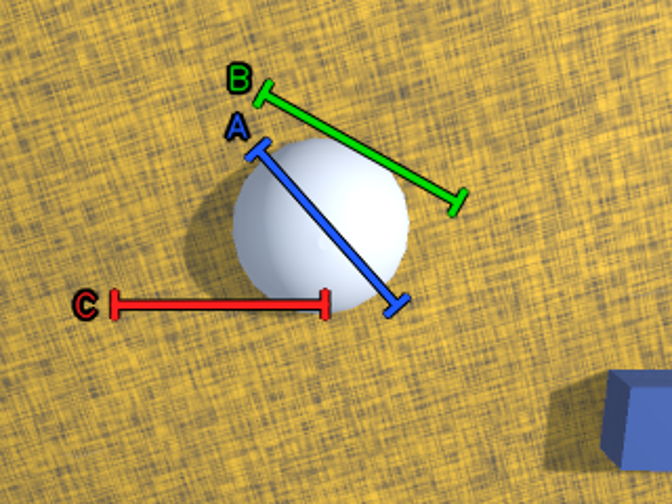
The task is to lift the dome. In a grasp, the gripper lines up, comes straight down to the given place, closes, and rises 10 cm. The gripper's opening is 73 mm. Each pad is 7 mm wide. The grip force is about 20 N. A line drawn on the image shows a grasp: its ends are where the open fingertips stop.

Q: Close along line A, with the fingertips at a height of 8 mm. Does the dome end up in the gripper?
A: Yes
